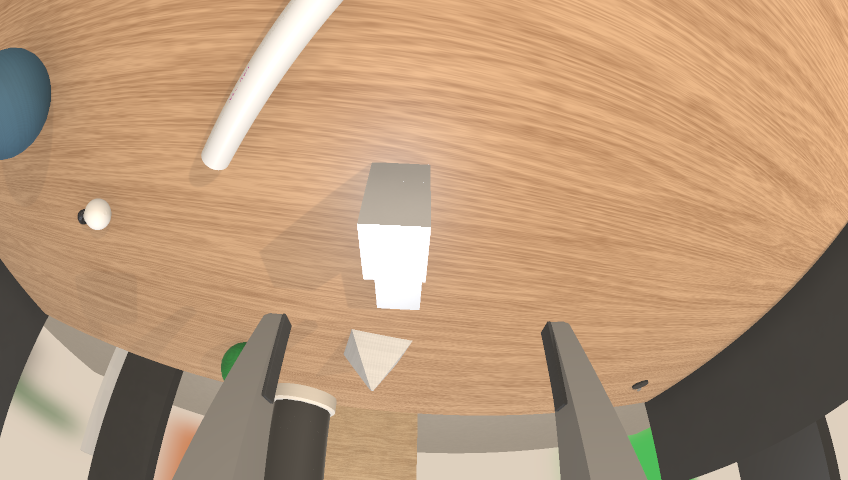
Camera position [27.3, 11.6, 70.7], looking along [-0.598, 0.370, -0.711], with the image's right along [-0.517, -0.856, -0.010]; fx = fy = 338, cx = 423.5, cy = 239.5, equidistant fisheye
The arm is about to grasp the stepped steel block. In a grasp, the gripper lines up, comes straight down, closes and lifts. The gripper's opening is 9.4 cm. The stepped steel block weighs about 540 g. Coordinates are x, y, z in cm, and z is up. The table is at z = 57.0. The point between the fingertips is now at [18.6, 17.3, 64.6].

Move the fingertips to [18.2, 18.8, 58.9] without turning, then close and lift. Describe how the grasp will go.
It's held firmly, and lifts cleanly.

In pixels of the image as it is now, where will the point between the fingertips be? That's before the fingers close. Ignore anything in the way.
[398, 237]

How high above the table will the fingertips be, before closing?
1.9 cm

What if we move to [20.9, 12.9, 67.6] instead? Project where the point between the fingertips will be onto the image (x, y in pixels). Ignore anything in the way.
[531, 342]

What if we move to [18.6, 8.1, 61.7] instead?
[635, 175]
